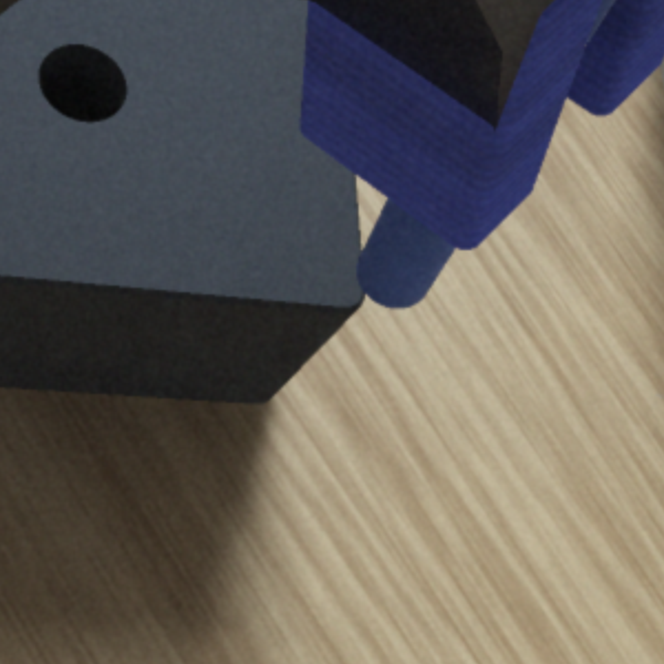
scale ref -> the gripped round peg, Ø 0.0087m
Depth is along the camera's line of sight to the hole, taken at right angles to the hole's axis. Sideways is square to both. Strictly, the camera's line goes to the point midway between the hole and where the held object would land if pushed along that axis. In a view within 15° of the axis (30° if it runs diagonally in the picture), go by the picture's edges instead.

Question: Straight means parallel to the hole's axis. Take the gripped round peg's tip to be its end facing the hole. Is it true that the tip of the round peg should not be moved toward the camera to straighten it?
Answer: No
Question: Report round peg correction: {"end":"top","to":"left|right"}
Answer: {"end":"top","to":"right"}
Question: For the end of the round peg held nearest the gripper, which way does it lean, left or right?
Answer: left
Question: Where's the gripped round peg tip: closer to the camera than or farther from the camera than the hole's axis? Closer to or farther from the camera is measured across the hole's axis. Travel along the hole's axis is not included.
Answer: closer
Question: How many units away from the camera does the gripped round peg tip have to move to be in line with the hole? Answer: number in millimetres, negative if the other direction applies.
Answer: 11
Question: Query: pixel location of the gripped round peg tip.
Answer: (394, 273)
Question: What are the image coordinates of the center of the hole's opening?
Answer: (83, 82)
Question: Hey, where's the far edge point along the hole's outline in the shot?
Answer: (103, 52)
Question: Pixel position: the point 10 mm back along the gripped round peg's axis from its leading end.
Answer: (417, 231)
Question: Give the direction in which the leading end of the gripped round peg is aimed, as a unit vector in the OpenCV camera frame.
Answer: [-0.12, 0.29, 0.95]
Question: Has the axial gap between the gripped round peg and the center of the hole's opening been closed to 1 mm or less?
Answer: no
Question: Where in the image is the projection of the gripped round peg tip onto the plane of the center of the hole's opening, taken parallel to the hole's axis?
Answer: (339, 329)
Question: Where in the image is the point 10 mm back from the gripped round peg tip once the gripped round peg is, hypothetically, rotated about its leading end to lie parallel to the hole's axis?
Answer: (434, 232)
